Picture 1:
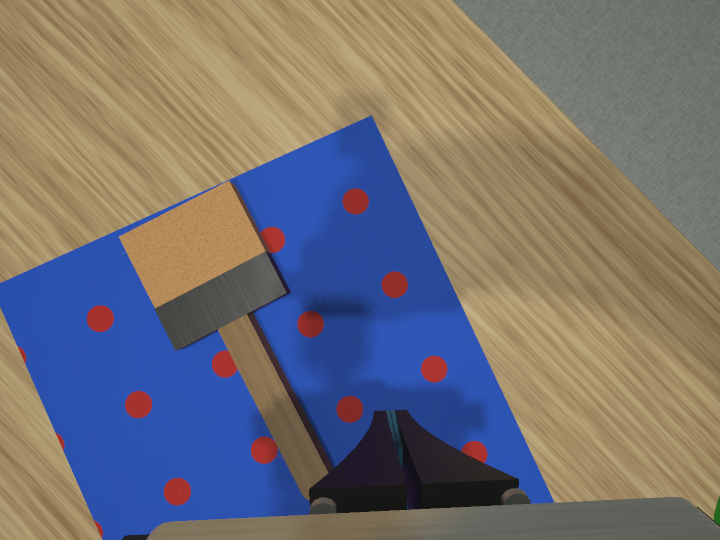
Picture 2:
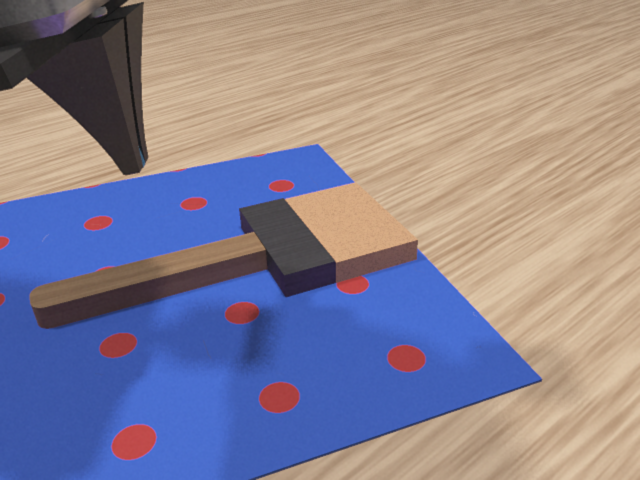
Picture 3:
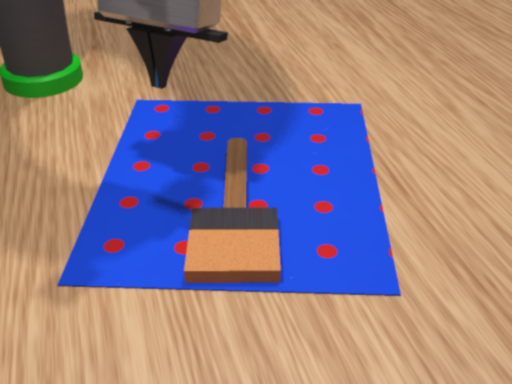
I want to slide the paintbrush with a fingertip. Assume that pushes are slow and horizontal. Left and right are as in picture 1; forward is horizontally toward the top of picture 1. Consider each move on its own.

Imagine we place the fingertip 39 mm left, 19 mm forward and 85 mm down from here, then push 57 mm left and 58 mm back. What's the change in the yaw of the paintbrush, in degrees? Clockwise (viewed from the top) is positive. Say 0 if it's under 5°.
34

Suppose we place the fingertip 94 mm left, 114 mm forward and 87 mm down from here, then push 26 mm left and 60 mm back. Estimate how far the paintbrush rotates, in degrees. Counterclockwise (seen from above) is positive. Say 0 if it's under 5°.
16

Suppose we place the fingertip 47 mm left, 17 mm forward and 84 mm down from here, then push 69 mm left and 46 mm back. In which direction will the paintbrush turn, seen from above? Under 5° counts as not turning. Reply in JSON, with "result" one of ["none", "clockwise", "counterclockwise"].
{"result": "clockwise"}

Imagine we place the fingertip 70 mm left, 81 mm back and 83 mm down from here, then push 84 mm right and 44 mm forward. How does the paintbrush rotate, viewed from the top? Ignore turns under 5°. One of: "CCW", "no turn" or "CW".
CCW

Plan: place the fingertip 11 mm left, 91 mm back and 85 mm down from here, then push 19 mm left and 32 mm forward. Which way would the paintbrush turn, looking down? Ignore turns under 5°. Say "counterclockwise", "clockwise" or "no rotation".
no rotation

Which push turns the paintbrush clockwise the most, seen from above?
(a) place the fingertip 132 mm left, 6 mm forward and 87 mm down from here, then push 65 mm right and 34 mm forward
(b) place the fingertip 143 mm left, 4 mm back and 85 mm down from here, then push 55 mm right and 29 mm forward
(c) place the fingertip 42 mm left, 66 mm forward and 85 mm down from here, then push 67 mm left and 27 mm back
(a)

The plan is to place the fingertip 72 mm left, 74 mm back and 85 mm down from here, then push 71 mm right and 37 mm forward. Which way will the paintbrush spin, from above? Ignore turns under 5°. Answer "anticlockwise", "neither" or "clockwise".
anticlockwise

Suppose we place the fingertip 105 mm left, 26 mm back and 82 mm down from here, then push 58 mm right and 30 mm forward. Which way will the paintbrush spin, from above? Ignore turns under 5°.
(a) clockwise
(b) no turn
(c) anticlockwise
c

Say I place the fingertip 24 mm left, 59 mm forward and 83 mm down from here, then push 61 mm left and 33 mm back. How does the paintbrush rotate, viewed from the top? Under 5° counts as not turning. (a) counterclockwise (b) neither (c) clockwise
b

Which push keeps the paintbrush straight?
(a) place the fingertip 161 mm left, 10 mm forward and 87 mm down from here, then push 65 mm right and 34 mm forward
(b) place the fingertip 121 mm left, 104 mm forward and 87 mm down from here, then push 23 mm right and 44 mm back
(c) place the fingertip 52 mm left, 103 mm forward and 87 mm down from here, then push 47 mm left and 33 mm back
(b)
